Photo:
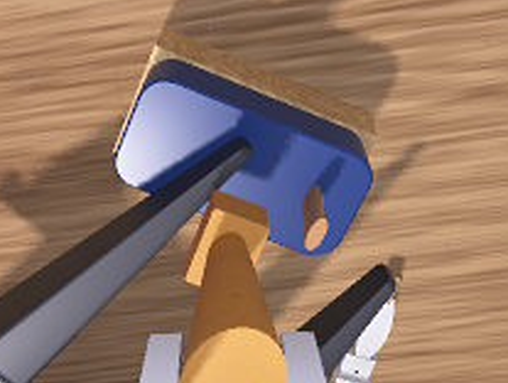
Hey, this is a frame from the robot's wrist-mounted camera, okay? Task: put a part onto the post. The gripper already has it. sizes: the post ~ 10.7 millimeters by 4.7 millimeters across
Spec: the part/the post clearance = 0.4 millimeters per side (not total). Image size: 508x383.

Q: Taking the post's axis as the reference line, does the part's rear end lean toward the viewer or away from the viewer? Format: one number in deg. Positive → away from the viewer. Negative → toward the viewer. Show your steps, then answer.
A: If it were straight, the part would be seen about 28° from end-on
It's seen about 23° from end-on
Its rear end leans 28 - 23 = 5° toward the viewer, so its leading end points away from the viewer
Answer: -5
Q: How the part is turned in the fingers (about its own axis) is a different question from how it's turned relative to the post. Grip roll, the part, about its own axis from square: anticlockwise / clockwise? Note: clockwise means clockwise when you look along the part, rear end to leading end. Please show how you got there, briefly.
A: Across its leading end, its midline runs from [200, 222] to [252, 241]
Square in the fingers, that would run from [198, 232] to [254, 231]
So it's rolled about 22° clockwise
Answer: Clockwise
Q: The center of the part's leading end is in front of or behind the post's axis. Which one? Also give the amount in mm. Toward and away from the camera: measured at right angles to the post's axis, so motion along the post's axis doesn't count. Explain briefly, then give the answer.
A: Leading end at [226, 232], post at [316, 234]
Gap along the axis ≈ 7.9 mm
Pushed straight on, it lands at [227, 218]
Its miss has a component of 18.2 px toward the viewer
Scale that way ≈ 3.16 px/mm
Offset = 18.2 / 3.16 = 5.8 mm
Answer: 5.8 mm in front
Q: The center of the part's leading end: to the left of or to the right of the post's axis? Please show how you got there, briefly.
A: Leading end at [226, 232], post at [316, 234]
Gap along the axis ≈ 7.9 mm
Pushed straight on, it lands at [227, 218]
Its miss has a component of 88.3 px to the left
Scale that way ≈ 3.57 px/mm
Offset = 88.3 / 3.57 = 24.7 mm
Answer: Left
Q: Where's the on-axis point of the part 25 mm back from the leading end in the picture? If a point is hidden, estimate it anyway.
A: [227, 272]
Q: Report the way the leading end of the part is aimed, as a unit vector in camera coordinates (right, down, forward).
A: [0.01, -0.27, 0.96]
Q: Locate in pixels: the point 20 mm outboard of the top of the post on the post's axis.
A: [321, 271]
